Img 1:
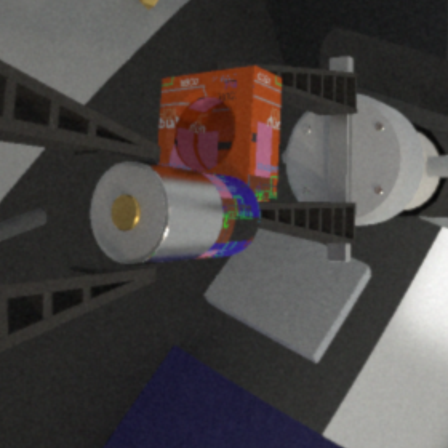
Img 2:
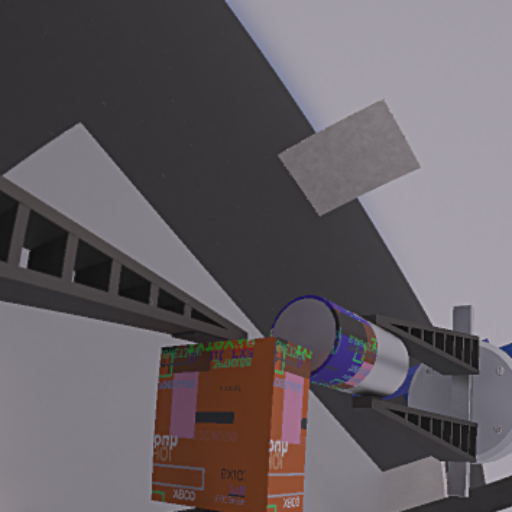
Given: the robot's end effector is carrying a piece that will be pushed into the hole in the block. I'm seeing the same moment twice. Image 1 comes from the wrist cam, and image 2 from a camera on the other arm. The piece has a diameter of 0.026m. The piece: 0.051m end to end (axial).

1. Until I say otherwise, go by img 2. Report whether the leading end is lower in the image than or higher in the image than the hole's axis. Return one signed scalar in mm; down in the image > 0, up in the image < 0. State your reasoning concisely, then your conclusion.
Leading end at [302, 336], hole at [244, 431]
Gap along the axis ≈ 4.3 mm
Pushed straight in, it lands at [294, 332]
Its miss has a component of 108.7 px up in the image
Scale that way ≈ 3.42 px/mm
Offset = 108.7 / 3.42 = 31.8 mm
So: -31.8

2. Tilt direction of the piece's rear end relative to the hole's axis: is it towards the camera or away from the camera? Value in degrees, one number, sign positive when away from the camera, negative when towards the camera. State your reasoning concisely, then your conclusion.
Leading end at [302, 336]
50 mm back along its center line: [377, 365]
If it were straight, that would be at [366, 366]
The difference has a component of 11.4 px towards the camera
At about 2.39 px/mm, that's 11.4 / 2.39 = 4.8 mm
Its rear end leans asin(4.8 / 50) = 6° that way, so its leading end points away from the camera
So: -6

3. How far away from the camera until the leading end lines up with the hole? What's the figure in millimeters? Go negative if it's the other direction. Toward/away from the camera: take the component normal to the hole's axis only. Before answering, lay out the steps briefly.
Img 2: leading end at [302, 336], hole at [244, 431]
Img 1: leading end at [224, 216], hole at [199, 132]
Let g be the gap along the axis, d the offset away from img 2's camera, and s the offset downward in img 2
s ≈ -31.8 mm
In img 2 it looks 13.6 mm out along the axis: 0.59 g - 0.79 d - 0.14 s = 13.6
In img 1 it looks -14.4 mm out along the axis: 0.63 g + 0.69 d + 0.36 s = -14.4
Solving: g = 4.4 mm, d = -8.3 mm
So: 8.3
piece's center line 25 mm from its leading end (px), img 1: [182, 214]
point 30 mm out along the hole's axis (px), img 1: [140, 118]
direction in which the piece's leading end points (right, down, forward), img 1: [0.36, 0.00, 0.93]
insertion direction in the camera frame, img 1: [0.45, 0.01, 0.89]
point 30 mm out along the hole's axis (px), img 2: [294, 436]
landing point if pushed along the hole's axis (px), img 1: [232, 216]
